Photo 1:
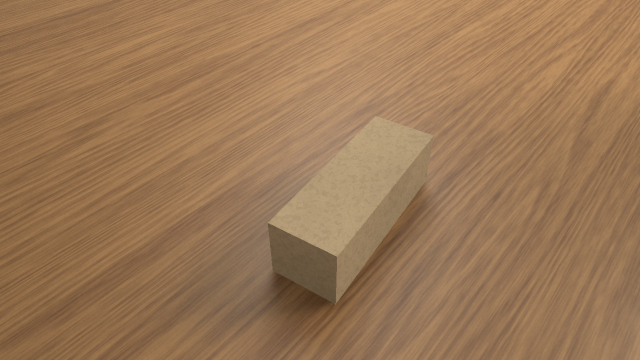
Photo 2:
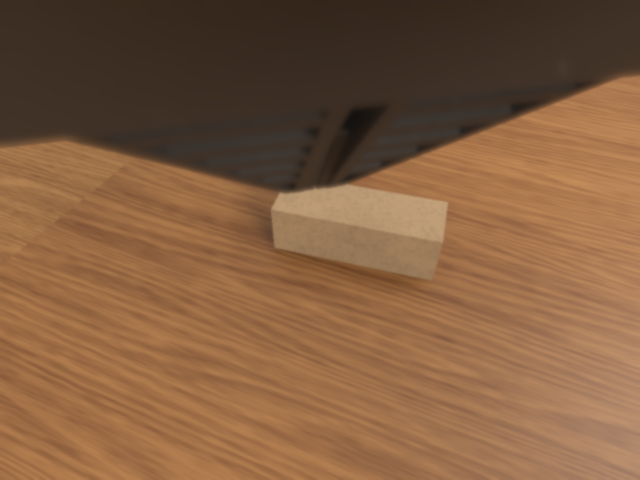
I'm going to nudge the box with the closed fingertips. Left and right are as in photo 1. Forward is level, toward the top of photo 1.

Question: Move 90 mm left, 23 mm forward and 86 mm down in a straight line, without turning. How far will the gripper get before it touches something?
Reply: All the way
